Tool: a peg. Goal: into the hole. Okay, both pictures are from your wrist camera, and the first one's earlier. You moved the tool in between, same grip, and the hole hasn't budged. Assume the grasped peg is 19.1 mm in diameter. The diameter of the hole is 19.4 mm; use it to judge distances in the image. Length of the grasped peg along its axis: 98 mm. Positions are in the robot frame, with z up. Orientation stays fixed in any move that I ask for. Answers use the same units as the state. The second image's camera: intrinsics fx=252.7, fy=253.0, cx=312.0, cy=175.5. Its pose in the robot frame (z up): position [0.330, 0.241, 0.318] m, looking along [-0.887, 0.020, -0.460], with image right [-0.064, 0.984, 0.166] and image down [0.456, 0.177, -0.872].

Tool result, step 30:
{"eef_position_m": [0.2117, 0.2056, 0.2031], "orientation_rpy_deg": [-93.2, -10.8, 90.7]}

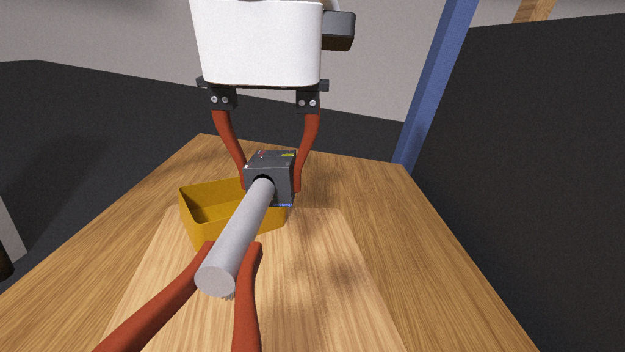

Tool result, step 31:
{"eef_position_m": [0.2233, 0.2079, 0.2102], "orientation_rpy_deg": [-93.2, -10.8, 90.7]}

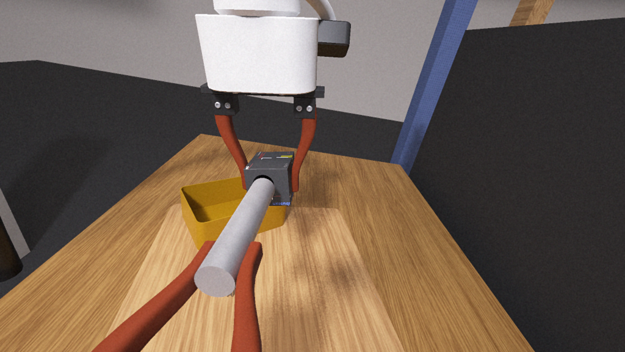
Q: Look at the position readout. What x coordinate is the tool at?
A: 0.2233 m
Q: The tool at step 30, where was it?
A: [0.2117, 0.2056, 0.2031]
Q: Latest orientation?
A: [-93.2, -10.8, 90.7]
